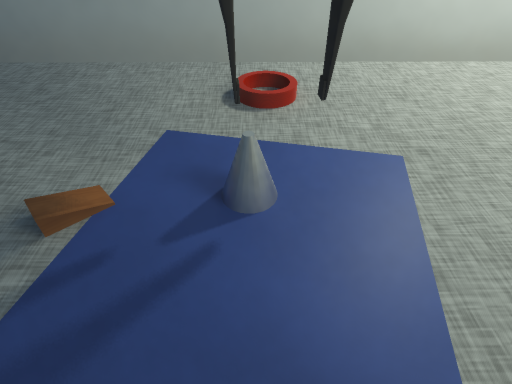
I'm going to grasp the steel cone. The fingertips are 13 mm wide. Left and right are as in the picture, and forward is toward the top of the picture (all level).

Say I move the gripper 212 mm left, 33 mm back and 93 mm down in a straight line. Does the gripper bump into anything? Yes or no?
Yes
